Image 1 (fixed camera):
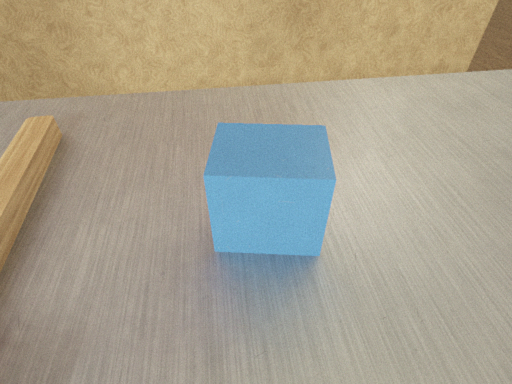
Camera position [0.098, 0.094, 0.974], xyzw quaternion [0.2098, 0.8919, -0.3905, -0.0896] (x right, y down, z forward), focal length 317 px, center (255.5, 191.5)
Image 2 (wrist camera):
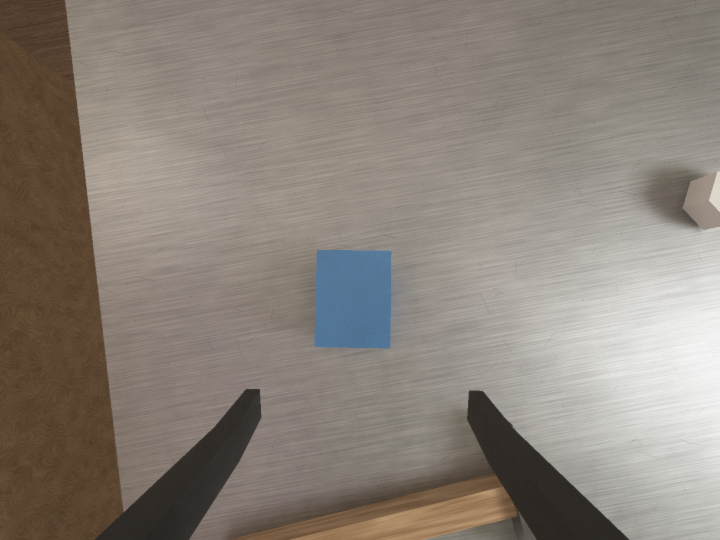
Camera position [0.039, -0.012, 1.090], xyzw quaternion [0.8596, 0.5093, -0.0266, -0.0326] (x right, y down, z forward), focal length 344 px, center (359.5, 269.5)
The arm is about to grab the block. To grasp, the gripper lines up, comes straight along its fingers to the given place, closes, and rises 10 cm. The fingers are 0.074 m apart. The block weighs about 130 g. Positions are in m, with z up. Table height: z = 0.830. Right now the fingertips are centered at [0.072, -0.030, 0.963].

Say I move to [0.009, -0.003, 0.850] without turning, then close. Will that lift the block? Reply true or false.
true

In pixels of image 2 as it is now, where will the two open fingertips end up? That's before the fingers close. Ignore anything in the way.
[302, 255] and [407, 255]

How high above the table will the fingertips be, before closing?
0.020 m
